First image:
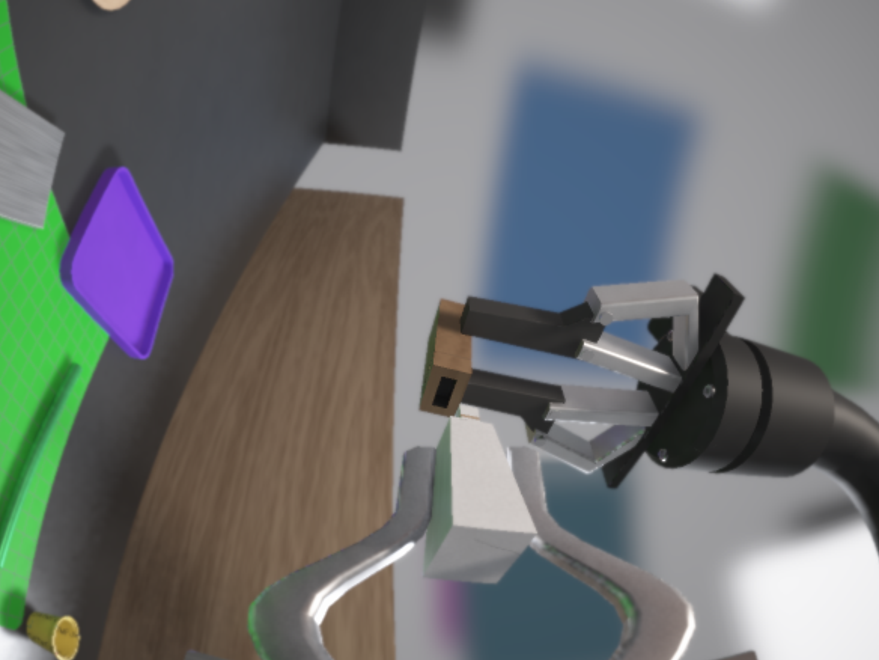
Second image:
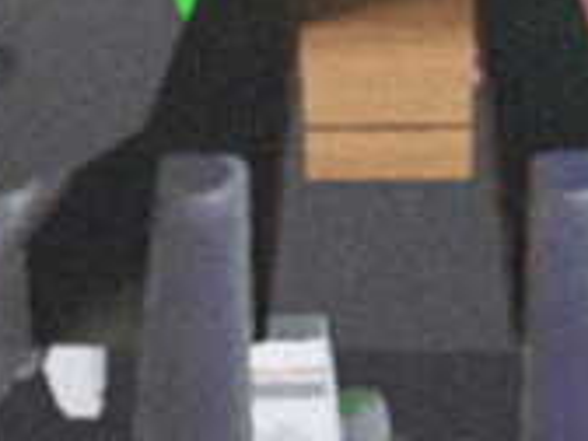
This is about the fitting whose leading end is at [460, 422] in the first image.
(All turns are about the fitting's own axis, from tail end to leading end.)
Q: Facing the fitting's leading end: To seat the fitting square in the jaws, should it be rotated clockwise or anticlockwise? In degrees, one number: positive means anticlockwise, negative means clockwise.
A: -20
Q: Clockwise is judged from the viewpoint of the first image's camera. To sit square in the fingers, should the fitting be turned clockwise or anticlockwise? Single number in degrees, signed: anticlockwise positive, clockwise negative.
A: +20
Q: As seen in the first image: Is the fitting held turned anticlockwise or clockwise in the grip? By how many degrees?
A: clockwise, 20°
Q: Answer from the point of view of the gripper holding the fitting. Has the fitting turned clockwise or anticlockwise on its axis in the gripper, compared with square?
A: clockwise
